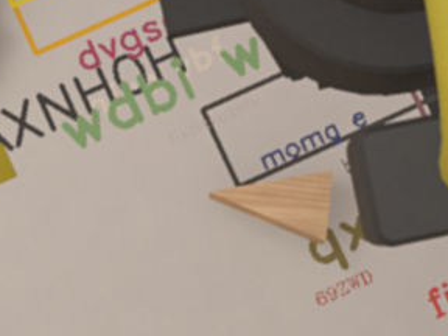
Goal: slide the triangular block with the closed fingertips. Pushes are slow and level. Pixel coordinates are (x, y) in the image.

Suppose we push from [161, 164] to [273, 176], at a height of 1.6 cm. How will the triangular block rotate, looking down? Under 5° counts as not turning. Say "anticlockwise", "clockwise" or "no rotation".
no rotation
